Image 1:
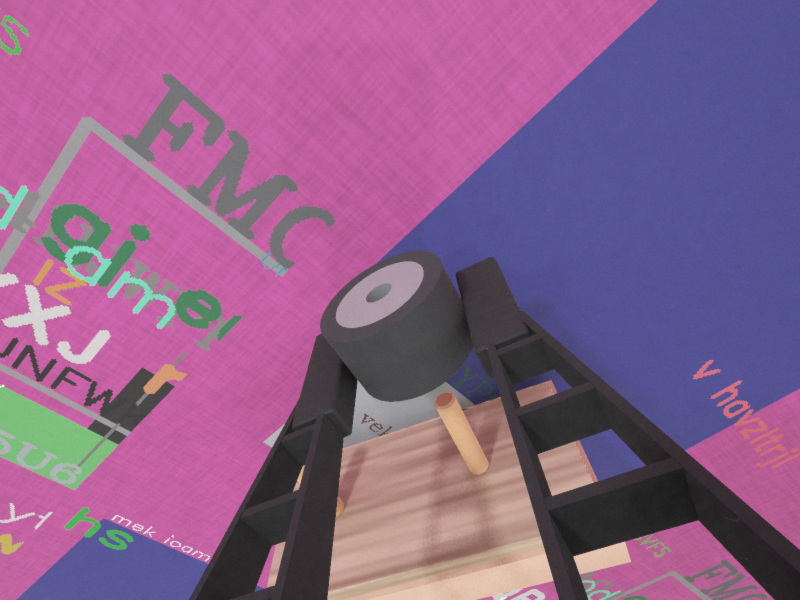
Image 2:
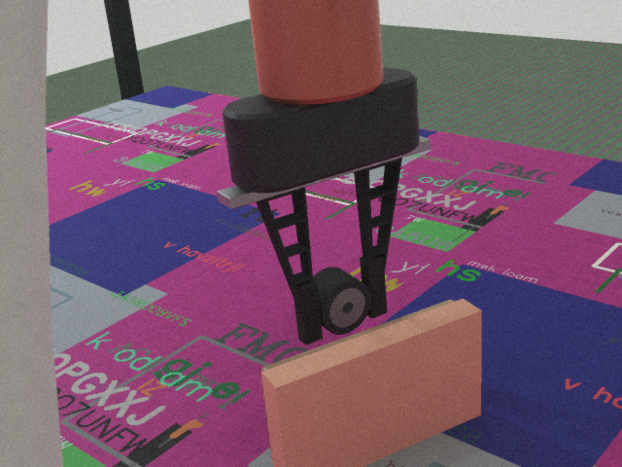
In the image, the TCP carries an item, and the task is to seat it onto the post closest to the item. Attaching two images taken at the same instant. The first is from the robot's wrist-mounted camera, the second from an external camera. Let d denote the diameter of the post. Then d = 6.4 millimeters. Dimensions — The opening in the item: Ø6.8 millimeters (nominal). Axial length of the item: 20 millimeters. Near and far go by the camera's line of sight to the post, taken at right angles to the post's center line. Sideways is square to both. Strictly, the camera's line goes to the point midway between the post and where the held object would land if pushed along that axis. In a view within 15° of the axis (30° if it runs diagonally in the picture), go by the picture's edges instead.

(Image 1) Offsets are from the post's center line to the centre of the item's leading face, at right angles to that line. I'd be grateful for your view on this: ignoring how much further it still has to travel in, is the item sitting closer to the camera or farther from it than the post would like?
closer
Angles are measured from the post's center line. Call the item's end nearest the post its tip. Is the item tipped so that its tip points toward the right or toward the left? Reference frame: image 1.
Its tip points toward the right.
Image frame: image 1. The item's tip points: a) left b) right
b
